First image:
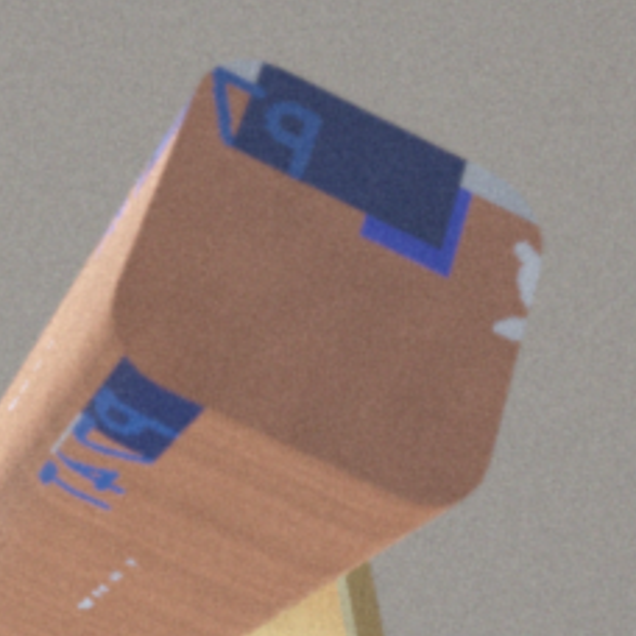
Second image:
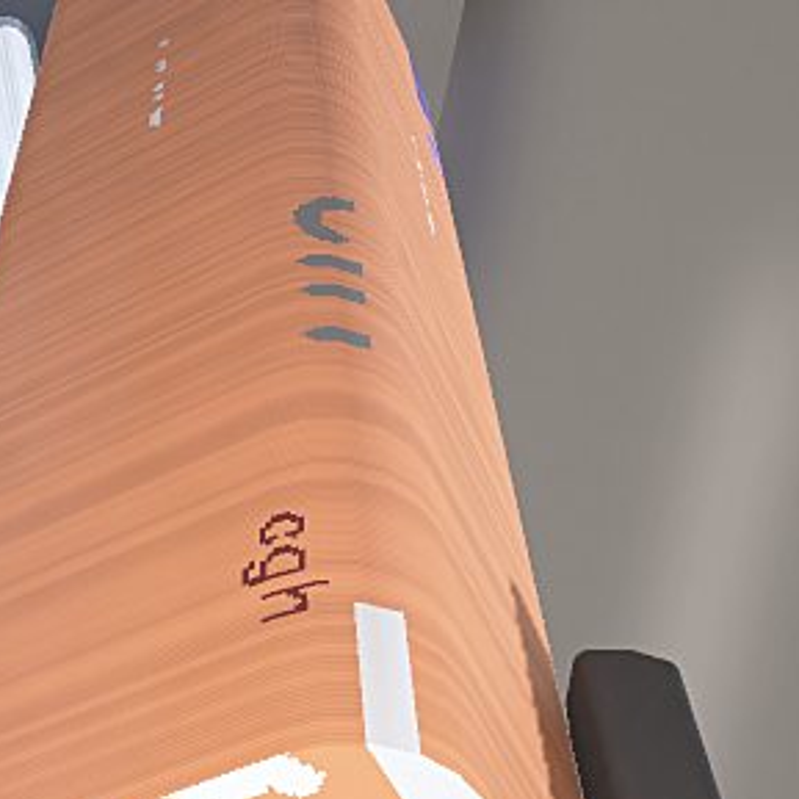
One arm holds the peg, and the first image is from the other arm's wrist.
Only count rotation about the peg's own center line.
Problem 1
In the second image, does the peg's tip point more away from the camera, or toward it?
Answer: Away
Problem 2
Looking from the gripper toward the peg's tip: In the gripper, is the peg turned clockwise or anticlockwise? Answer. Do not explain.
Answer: Anticlockwise
